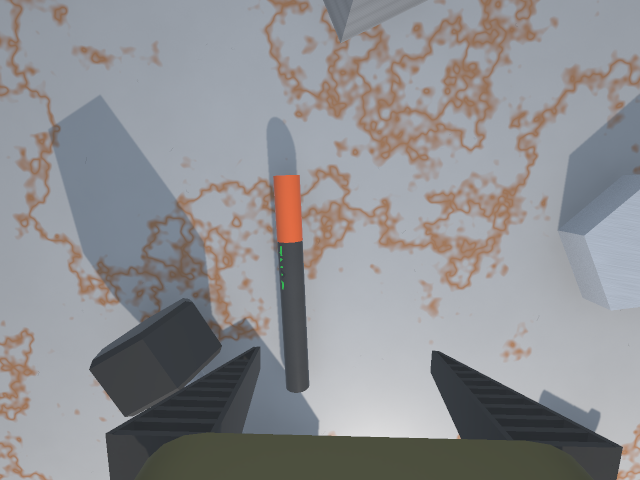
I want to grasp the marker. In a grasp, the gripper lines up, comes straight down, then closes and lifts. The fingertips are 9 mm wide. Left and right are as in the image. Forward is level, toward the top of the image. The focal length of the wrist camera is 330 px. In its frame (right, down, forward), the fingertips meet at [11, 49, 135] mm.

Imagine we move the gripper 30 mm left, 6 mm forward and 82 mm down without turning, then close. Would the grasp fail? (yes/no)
no

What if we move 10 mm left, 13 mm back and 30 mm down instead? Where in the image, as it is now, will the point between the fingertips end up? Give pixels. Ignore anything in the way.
[322, 351]

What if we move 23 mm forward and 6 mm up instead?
[347, 311]

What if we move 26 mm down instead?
[342, 331]

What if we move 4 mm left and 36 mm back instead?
[335, 437]
